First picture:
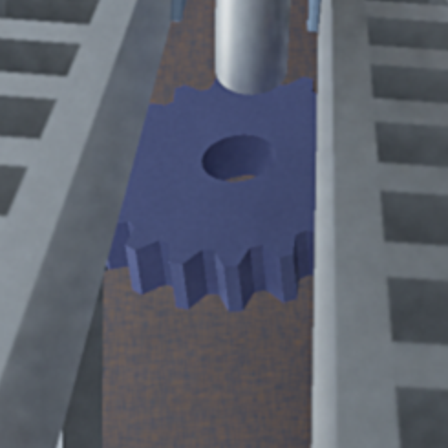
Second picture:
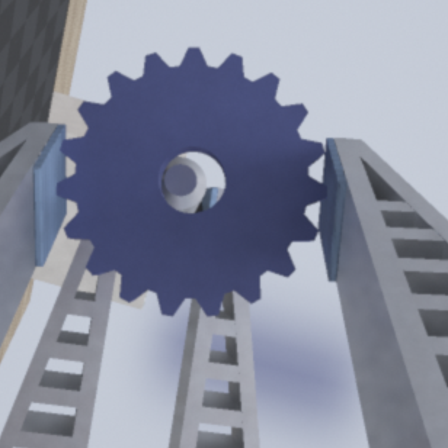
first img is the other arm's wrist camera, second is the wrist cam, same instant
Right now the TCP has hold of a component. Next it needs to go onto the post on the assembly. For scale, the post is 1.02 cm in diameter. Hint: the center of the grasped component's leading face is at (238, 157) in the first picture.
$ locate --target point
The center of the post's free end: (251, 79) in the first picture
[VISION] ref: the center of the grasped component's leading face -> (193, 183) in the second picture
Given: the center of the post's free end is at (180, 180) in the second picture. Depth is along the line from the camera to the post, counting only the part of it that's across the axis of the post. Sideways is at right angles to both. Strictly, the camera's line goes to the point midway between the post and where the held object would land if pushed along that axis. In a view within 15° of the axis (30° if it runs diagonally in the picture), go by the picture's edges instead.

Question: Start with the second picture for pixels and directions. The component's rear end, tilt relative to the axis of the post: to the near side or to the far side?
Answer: Near side

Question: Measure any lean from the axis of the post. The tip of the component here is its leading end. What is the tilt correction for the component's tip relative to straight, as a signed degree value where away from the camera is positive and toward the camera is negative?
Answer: -12°

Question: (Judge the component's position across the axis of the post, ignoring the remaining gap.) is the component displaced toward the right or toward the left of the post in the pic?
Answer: toward the right

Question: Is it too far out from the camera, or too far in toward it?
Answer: Too far in toward the camera, 3.2 mm.

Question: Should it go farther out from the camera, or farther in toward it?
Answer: Farther out from the camera, 3.2 mm.

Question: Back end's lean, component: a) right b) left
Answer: b
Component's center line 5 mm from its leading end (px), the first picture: (241, 185)
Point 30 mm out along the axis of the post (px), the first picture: (246, 218)
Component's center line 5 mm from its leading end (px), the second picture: (192, 181)
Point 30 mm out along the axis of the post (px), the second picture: (201, 130)
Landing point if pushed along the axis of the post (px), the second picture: (185, 200)
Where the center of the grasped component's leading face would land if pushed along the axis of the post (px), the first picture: (239, 97)
